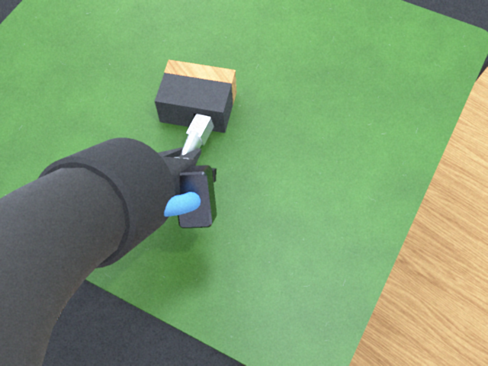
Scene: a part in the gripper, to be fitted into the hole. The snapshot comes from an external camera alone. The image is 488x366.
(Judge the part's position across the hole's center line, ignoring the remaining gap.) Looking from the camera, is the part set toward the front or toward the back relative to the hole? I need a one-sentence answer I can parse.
It is set toward the front.
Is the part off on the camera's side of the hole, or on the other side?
the camera's side
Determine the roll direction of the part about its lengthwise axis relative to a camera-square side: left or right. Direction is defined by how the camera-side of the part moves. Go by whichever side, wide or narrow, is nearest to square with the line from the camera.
left
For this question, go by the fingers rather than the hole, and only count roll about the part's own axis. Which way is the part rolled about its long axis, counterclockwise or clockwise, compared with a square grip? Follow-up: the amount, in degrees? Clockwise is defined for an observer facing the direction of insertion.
Hard to tell from this view: somewhere between 17° clockwise and 12° counterclockwise. I'd look again from closer, or from another side.
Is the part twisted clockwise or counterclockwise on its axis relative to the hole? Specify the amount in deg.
Hard to tell from this view: somewhere between 4° counterclockwise and 33° counterclockwise. I'd look again from closer, or from another side.
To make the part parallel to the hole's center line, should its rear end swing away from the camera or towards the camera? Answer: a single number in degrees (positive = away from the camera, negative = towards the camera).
-4
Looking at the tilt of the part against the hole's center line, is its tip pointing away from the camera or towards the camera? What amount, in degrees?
4° towards
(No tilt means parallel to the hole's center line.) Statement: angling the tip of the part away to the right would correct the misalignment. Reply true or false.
false
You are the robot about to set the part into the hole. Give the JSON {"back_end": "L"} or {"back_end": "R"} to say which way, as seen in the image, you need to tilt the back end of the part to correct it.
{"back_end": "R"}
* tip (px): (205, 119)
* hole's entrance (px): (201, 119)
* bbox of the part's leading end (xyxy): [197, 113, 213, 125]
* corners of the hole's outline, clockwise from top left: (193, 113), (208, 116), (209, 124), (194, 122)
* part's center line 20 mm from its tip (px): (196, 136)
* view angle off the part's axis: 62°
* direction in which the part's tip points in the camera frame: [0.39, -0.83, 0.40]
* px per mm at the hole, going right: 1.1
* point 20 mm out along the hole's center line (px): (196, 136)
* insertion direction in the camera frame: [0.21, -0.86, 0.46]
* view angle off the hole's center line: 58°
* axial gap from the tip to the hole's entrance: 4 mm
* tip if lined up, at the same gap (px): (200, 122)
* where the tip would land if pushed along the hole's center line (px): (206, 116)
